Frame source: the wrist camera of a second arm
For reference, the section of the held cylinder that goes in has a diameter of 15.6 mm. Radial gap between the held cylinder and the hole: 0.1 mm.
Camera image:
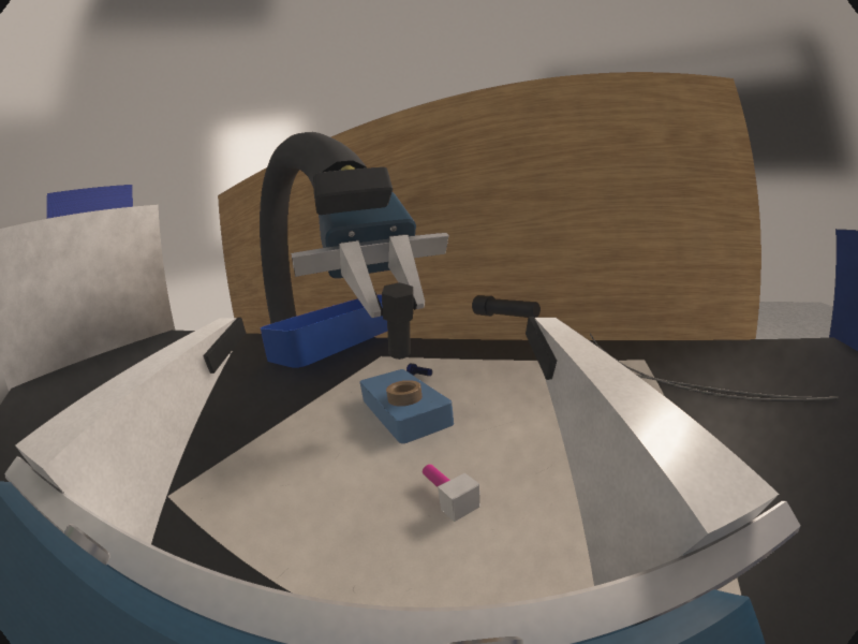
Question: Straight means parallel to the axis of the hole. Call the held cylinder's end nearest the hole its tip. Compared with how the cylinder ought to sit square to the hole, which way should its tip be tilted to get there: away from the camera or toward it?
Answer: Toward it

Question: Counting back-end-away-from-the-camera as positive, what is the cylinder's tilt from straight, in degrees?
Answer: -20 degrees
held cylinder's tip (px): x=399, y=353
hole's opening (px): x=403, y=387
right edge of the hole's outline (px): x=413, y=385
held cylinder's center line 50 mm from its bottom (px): x=397, y=291
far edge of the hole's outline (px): x=402, y=383
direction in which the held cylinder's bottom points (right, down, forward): [-0.03, 0.85, 0.52]
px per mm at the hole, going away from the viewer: 0.5
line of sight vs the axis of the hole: 67°

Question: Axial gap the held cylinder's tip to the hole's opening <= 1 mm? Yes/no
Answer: no
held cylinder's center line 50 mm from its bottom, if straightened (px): x=390, y=285
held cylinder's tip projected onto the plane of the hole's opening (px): x=404, y=386
